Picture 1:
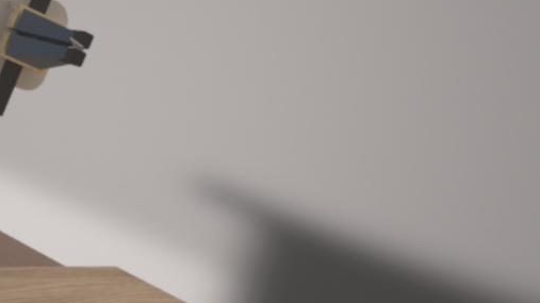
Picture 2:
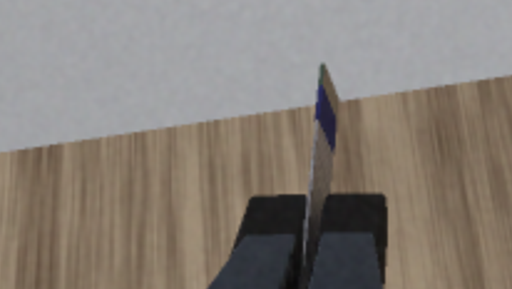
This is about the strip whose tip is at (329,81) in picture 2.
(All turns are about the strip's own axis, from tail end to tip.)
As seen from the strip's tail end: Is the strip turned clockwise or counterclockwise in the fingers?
Counterclockwise
